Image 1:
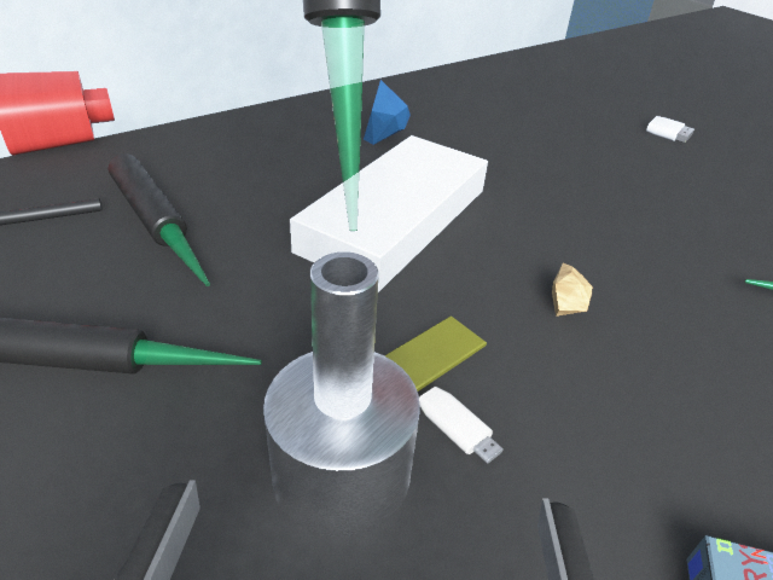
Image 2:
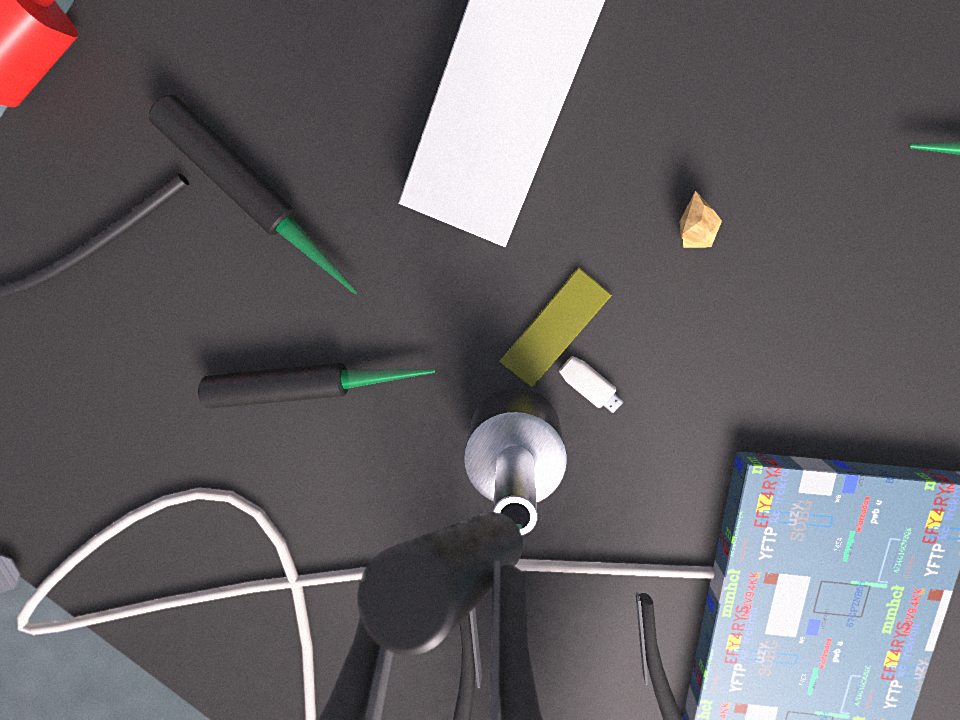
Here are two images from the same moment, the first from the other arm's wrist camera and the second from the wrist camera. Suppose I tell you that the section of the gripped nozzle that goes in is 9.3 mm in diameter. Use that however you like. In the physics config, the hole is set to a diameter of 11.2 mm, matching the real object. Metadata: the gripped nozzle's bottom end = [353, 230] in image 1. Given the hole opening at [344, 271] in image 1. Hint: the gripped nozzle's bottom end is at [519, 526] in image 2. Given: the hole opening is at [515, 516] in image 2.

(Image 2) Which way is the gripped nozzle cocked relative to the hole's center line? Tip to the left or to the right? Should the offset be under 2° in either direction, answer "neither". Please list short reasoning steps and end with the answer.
Tip at [519, 526]
50 mm back along its center line: [489, 545]
If it were straight, that would be at [519, 627]
The difference has a component of 30.0 px to the left
At about 3.83 px/mm, that's 30.0 / 3.83 = 7.8 mm
Its rear end leans asin(7.8 / 50) = 9° that way, so its tip points to the right
So: Right
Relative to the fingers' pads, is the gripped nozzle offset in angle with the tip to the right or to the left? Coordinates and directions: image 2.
Right
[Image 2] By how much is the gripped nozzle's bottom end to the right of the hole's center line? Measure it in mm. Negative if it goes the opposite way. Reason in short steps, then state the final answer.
Tip at [519, 526], hole at [515, 516]
Gap along the axis ≈ 10.6 mm
Pushed straight in, it lands at [518, 511]
Its miss has a component of 4.0 px to the right
Scale that way ≈ 2.77 px/mm
Offset = 4.0 / 2.77 = 1.4 mm
So: 1.4
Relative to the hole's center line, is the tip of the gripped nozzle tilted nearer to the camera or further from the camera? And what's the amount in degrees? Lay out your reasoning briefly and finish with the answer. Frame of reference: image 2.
Tip at [519, 526]
50 mm back along its center line: [489, 545]
If it were straight, that would be at [519, 627]
The difference has a component of 69.1 px nearer to the camera
At about 3.33 px/mm, that's 69.1 / 3.33 = 20.8 mm
Its rear end leans asin(20.8 / 50) = 25° that way, so its tip points further from the camera
So: 25° further
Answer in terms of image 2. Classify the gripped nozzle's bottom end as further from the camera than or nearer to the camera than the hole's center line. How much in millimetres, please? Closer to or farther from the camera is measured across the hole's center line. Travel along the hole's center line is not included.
2.2 mm nearer
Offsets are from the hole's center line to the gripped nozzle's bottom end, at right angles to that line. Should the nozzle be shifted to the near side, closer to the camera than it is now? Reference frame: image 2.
No
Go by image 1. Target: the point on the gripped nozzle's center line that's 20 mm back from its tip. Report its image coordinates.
[348, 141]
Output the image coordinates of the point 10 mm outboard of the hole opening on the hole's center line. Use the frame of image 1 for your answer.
[345, 237]
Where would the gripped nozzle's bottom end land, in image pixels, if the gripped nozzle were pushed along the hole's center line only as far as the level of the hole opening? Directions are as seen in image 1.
[352, 266]
